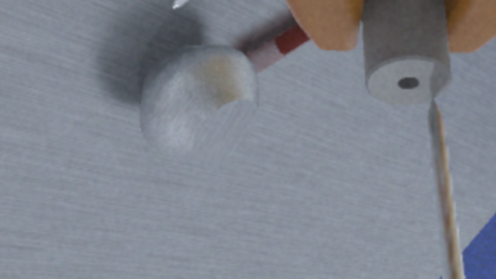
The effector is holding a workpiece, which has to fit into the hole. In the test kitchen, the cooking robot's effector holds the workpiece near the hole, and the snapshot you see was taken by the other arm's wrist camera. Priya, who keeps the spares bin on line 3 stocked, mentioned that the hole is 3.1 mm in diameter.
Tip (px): (432, 99)
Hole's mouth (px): (408, 83)
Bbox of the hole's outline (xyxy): [397, 76, 419, 89]
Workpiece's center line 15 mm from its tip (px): (442, 181)
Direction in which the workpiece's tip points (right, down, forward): [0.01, -0.75, 0.66]
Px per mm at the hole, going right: 7.2
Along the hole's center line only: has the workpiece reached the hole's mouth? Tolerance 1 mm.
Yes
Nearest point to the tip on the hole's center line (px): (408, 84)
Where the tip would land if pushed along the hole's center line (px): (432, 98)
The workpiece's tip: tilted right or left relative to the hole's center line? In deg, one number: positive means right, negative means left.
-1
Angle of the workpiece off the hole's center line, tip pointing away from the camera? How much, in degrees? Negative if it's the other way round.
10
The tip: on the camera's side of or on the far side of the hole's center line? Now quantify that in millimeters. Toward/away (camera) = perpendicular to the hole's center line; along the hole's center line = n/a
4.5 mm to the far side
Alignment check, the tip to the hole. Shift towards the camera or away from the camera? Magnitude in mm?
4.5 mm towards
